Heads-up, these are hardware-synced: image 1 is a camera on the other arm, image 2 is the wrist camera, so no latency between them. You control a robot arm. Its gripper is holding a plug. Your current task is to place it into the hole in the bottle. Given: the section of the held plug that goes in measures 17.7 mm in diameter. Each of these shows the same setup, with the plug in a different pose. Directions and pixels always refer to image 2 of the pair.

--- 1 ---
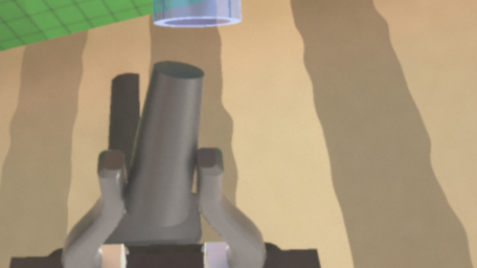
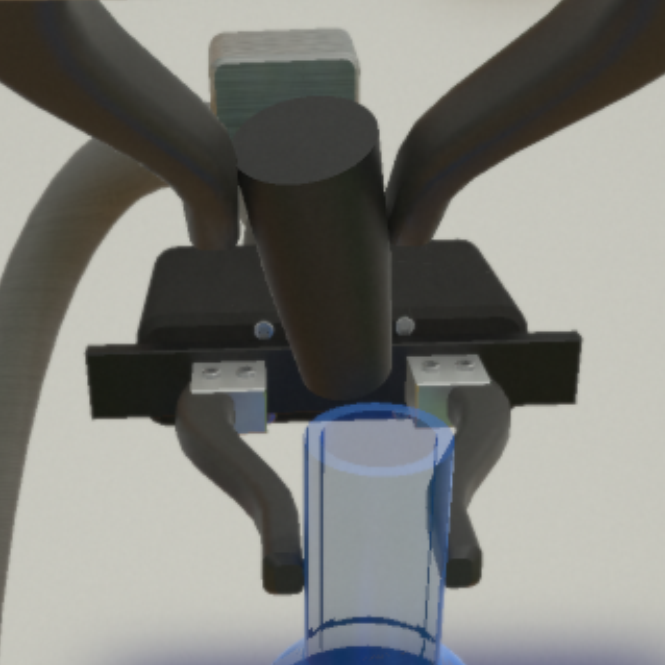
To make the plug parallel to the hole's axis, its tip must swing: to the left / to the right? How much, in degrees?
left, 8°
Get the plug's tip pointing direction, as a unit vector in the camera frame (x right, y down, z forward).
[0.16, 0.66, 0.74]

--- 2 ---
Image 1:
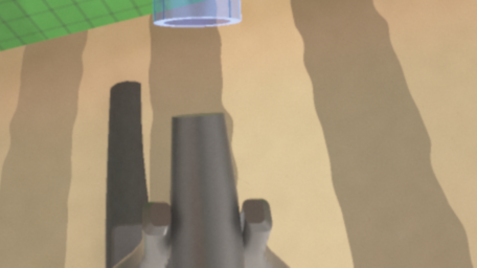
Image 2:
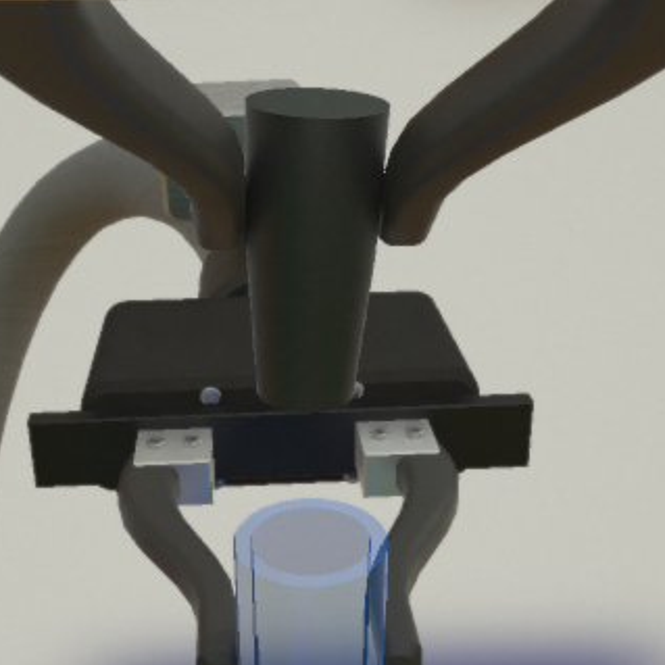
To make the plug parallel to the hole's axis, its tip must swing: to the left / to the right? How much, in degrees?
right, 2°
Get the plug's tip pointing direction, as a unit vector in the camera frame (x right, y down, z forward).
[-0.04, 0.89, 0.46]

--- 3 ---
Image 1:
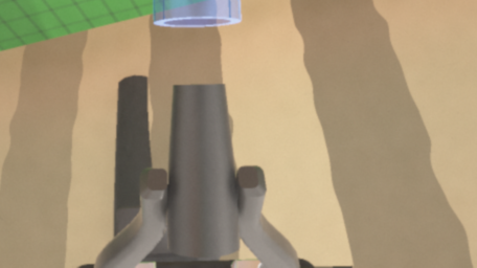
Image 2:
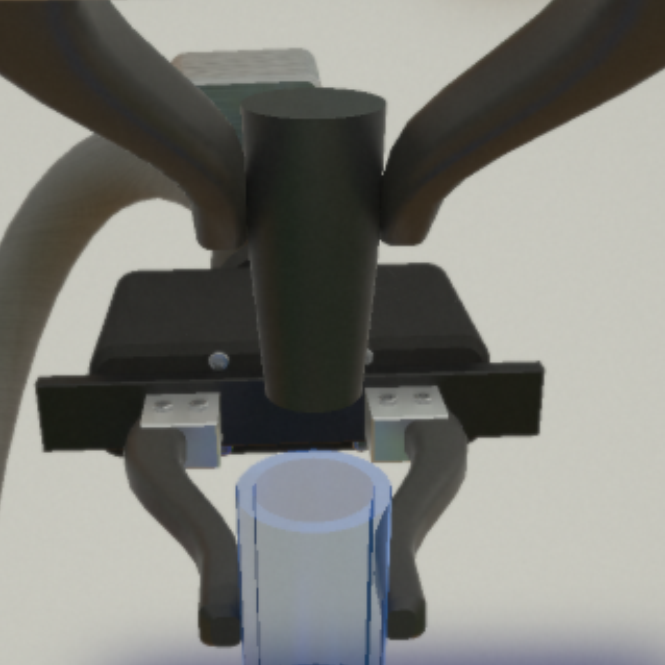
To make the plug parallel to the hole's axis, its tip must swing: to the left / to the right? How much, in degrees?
0°
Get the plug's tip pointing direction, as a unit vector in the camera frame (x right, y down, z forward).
[0.01, 0.88, 0.47]

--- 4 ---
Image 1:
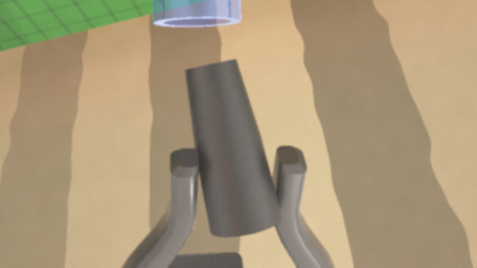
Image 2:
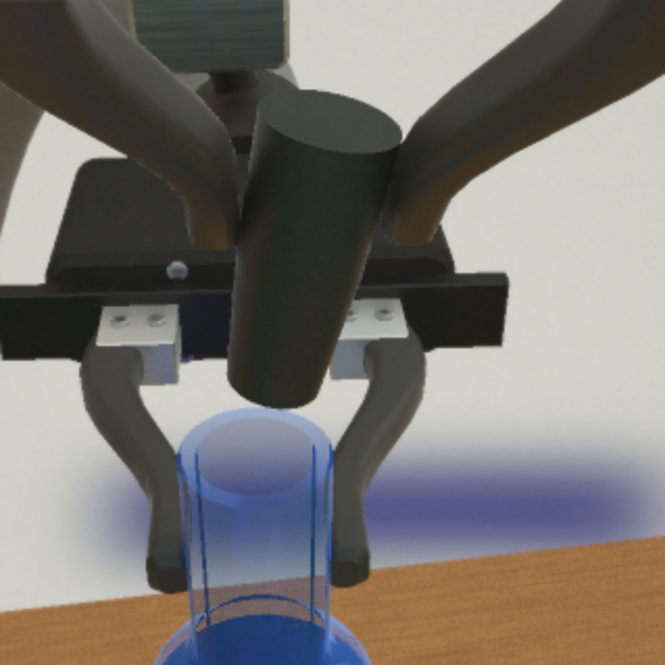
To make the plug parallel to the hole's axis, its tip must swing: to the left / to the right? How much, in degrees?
right, 11°
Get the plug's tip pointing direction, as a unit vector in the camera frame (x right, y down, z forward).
[-0.19, 0.78, 0.60]

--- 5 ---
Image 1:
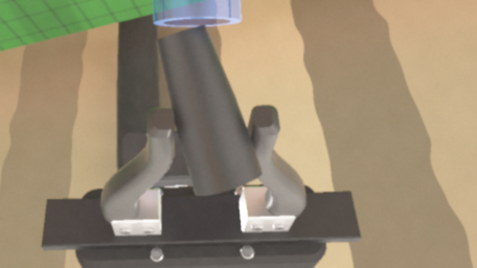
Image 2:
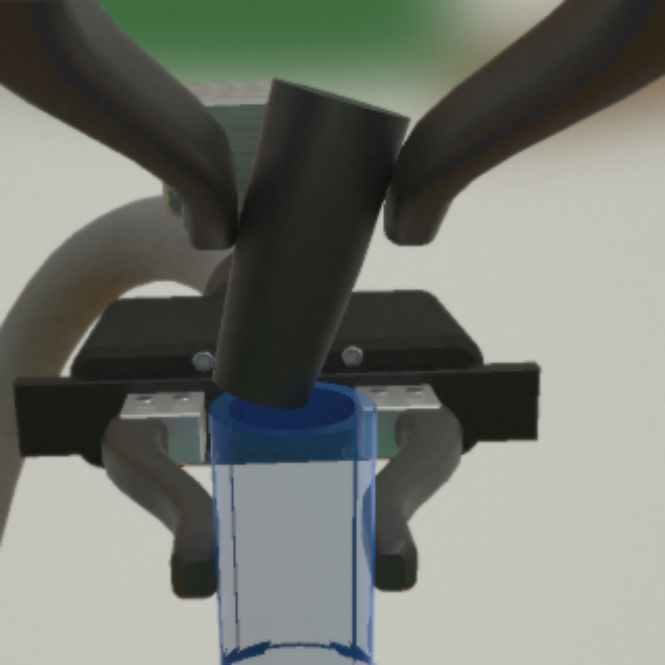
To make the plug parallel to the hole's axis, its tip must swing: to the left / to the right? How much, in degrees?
right, 16°
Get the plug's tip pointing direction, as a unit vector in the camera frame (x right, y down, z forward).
[-0.27, 0.91, 0.31]
